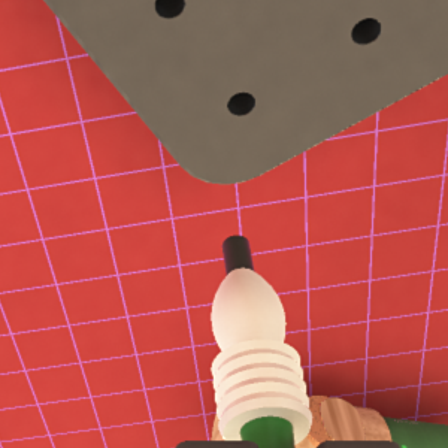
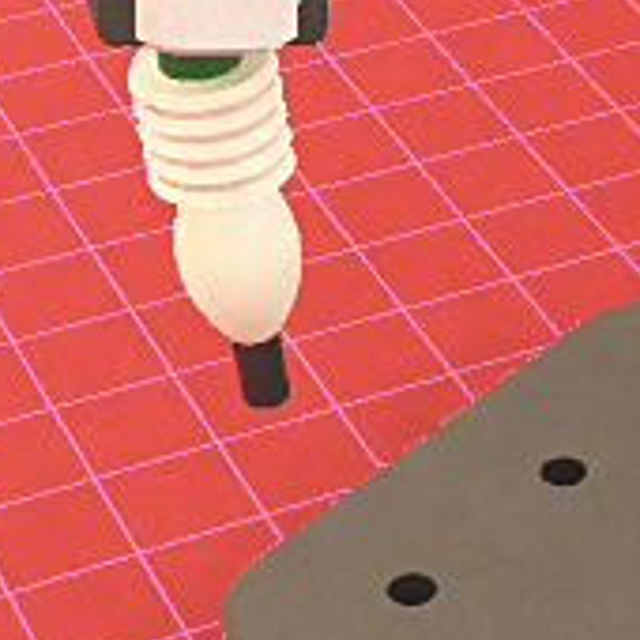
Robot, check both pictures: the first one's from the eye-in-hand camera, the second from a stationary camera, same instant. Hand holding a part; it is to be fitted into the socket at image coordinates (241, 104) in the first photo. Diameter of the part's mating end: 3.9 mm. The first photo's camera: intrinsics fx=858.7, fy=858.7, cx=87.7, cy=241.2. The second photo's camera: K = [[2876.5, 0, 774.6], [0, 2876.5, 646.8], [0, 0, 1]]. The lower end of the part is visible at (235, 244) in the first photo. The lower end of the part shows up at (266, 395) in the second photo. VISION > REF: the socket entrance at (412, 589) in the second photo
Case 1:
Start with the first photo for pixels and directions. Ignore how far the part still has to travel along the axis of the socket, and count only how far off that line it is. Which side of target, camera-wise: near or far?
Far.

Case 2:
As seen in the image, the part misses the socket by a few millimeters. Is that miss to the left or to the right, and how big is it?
To the left, 5.9 mm

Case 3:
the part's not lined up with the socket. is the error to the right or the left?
to the left

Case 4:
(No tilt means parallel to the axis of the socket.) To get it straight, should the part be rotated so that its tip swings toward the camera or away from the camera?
Away from the camera

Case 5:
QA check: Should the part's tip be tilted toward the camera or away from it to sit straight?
The tip should be tilted 3° away from the camera.

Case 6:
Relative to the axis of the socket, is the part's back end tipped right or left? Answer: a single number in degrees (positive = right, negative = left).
-3
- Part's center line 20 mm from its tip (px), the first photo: (254, 356)
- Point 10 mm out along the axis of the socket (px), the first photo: (252, 142)
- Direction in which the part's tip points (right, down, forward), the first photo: [0.00, -0.72, 0.70]
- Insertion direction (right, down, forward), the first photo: [-0.03, -0.67, 0.74]
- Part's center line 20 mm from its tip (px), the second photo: (225, 184)
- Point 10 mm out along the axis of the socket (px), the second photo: (405, 498)
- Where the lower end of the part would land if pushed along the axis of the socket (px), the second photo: (288, 589)
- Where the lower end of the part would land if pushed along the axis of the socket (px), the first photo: (215, 157)
